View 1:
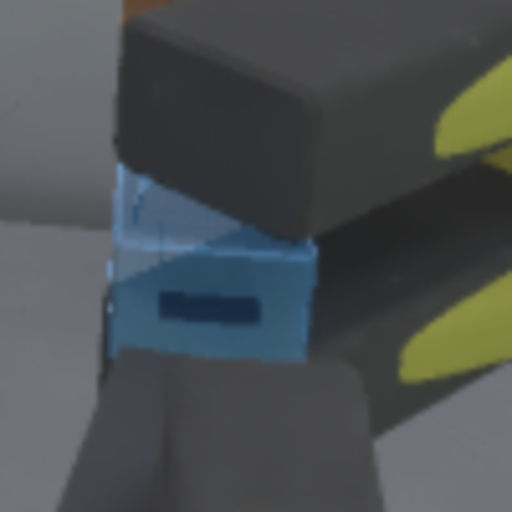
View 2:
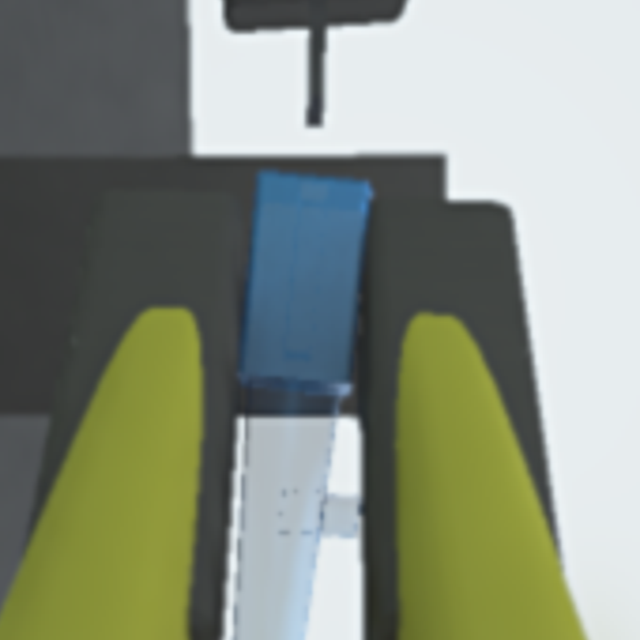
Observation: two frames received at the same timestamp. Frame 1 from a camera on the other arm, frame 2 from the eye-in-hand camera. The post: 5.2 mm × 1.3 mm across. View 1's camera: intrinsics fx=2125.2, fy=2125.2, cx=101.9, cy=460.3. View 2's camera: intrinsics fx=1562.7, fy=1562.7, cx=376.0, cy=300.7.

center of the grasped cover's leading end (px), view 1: (210, 309)
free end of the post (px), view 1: (167, 361)
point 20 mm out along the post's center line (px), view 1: (223, 198)
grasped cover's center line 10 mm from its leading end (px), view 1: (207, 237)
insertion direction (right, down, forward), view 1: [-0.19, 0.53, -0.83]
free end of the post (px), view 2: (315, 112)
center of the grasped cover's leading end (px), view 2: (314, 192)
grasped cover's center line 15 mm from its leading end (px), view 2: (290, 422)
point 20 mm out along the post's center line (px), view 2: (307, 404)
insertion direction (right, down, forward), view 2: [0.01, -0.96, 0.29]
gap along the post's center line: 6.2 mm
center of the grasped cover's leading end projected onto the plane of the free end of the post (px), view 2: (316, 104)
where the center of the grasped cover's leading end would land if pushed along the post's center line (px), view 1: (192, 364)

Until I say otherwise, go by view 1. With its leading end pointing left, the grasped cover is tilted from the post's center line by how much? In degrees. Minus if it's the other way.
-8

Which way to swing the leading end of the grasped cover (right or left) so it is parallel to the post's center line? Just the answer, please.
left

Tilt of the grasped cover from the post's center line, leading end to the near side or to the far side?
near side

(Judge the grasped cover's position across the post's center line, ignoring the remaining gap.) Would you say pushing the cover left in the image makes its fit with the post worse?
No
